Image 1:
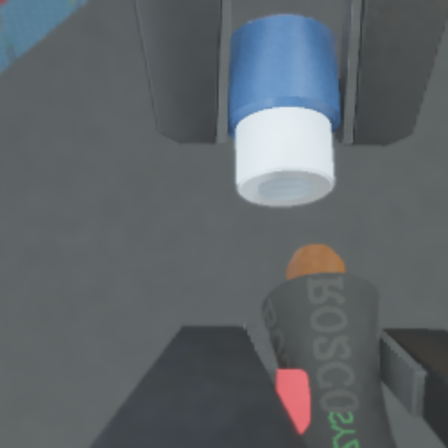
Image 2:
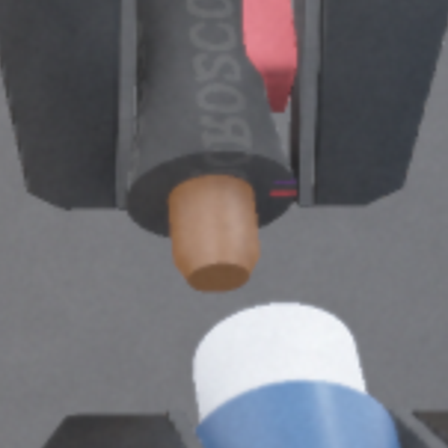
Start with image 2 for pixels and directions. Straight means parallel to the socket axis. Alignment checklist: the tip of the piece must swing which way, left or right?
right
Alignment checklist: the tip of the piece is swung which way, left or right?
left
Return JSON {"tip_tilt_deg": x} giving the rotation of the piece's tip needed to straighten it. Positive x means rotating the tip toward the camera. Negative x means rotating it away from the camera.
{"tip_tilt_deg": 18}
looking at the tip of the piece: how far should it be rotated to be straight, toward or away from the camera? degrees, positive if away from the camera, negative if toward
-18°
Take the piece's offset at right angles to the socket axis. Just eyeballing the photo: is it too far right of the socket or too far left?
It's too far left.
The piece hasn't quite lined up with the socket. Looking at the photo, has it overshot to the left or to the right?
It has overshot to the left.
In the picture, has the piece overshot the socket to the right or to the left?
It has overshot to the left.
